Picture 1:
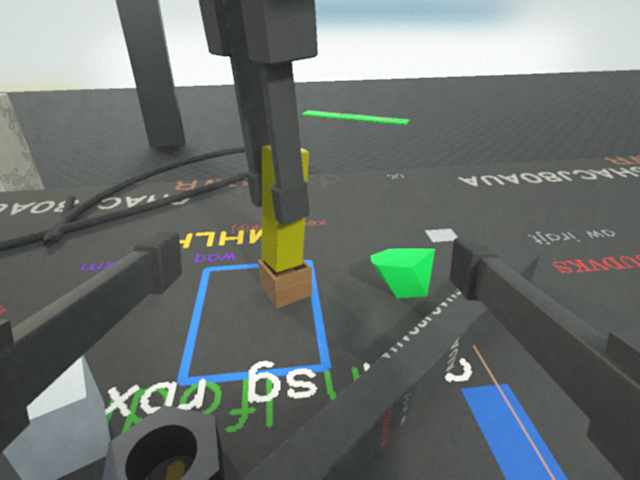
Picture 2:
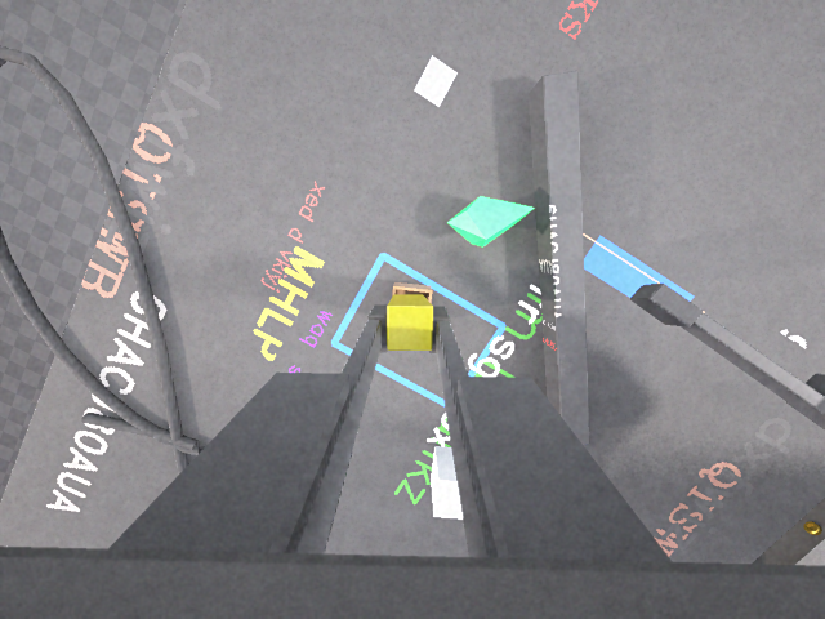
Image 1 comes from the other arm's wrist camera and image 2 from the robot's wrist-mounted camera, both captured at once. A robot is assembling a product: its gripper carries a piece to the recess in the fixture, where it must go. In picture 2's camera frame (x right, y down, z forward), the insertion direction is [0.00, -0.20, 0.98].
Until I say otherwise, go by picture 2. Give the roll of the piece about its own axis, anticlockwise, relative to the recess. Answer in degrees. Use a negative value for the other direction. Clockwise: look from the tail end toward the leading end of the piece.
5
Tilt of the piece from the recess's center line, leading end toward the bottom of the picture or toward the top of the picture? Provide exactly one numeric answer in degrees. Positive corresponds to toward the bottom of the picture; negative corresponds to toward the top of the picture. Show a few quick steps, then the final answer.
Leading end at (408, 309)
50 mm back along its center line: (409, 324)
If it were straight, that would be at (406, 336)
The difference has a component of 12.3 px toward the top of the picture
At about 2.66 px/mm, that's 12.3 / 2.66 = 4.6 mm
Its tail end leans asin(4.6 / 50) = 5° that way, so its leading end points toward the bottom of the picture
So: 5
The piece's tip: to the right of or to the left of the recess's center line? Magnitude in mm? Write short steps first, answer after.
Leading end at (408, 309), recess at (410, 307)
Gap along the axis ≈ 1.0 mm
Pushed straight in, it lands at (408, 308)
Its miss has a component of 2.6 px to the left
Scale that way ≈ 1.9 px/mm
Offset = 2.6 / 1.9 = 1.4 mm
So: left, 1.4 mm
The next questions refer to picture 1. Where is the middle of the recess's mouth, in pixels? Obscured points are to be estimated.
(284, 264)
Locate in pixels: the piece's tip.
(281, 261)
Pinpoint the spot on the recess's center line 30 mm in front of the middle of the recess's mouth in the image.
(280, 211)
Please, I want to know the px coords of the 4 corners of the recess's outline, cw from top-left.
(261, 260), (291, 251), (307, 267), (276, 277)
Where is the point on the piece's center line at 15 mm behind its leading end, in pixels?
(282, 235)
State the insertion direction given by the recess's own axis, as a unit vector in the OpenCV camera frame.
[0.02, 0.86, 0.51]
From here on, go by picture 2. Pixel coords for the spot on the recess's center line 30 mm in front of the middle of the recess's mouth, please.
(410, 321)
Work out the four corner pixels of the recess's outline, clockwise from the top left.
(395, 289), (429, 292), (425, 325), (392, 321)
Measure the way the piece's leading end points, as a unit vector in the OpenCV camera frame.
[-0.02, -0.11, 0.99]
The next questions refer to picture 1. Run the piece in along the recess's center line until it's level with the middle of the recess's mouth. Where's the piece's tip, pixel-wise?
(281, 263)
